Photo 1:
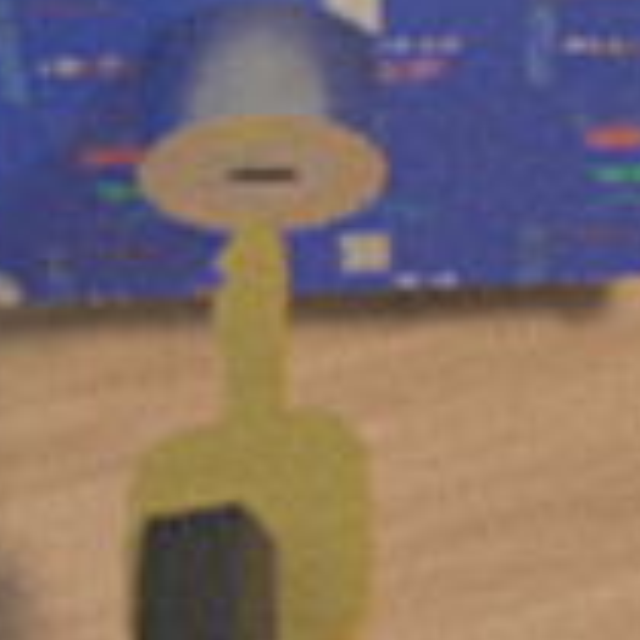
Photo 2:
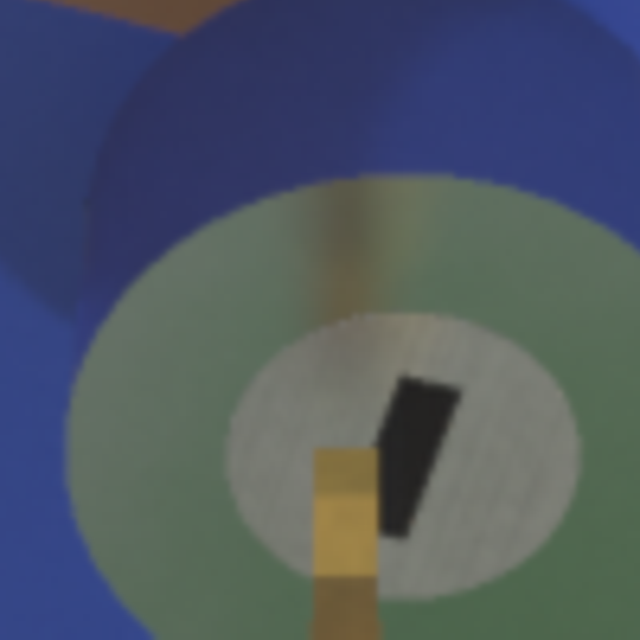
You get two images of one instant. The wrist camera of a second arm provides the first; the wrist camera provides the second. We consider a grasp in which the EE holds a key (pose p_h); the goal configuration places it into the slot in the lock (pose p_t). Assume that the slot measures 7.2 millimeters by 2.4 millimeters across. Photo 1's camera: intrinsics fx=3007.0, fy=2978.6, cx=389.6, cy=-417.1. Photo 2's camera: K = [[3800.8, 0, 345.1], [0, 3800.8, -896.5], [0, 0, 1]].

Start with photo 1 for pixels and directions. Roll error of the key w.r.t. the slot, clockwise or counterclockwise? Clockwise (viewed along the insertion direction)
Counterclockwise
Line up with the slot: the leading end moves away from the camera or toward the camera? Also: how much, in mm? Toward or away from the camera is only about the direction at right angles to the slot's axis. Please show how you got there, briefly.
Photo 1: leading end at [247, 217], slot at [261, 175]
Photo 2: leading end at [345, 471], slot at [403, 457]
Let g be the gap along the axis, d the offset away from photo 1's camera, and s the offset to the right in photo 1
s ≈ -1.4 mm
In photo 1 it looks 4.3 mm out along the axis: 0.88 g + 0.47 d = 4.3
In photo 2 it looks -2.1 mm across the axis (right is positive): -0.94 d - 0.35 s = -2.1
Solving: g = 3.4 mm, d = 2.8 mm
So: 2.8 mm toward
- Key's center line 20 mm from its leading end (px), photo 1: [248, 404]
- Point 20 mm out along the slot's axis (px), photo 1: [263, 360]
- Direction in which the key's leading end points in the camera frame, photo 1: [-0.03, -0.78, 0.63]
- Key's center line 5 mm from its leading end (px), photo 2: [345, 571]
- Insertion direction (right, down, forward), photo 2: [0.00, -0.35, 0.94]
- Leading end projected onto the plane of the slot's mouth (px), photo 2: [345, 408]
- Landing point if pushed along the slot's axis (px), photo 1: [247, 187]
